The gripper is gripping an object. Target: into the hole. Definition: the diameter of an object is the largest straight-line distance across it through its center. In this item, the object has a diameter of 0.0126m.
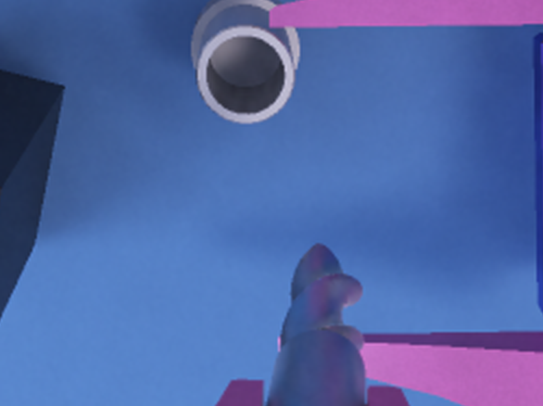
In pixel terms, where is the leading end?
(328, 275)

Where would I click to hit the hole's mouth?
(245, 75)

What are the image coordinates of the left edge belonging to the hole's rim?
(206, 76)

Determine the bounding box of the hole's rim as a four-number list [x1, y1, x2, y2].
[206, 35, 285, 114]

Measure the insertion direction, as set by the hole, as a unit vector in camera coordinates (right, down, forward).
[-0.07, -0.40, 0.92]

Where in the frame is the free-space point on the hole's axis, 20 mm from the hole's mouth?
(245, 97)

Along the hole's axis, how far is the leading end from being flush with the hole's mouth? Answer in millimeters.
Can't tell exactly from nearly end-on: about 19 to 46 mm. A look from the side would settle it.

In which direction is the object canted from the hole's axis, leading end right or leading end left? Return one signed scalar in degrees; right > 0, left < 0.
5

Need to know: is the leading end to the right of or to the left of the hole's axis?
right

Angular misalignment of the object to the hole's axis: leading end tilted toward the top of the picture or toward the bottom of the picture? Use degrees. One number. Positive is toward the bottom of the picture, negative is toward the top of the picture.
8

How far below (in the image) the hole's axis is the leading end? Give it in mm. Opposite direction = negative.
28.3

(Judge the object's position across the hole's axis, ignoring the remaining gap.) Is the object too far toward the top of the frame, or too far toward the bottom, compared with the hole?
Too far toward the bottom
